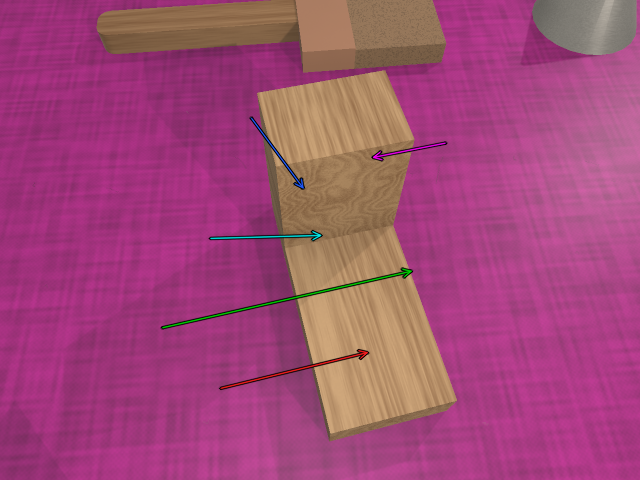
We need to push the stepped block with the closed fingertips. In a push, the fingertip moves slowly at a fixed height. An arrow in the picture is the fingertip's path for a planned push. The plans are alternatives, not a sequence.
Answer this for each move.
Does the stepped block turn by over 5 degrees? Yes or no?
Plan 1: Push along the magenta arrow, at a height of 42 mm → Yes
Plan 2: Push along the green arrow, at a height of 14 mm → Yes
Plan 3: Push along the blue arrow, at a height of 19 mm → No
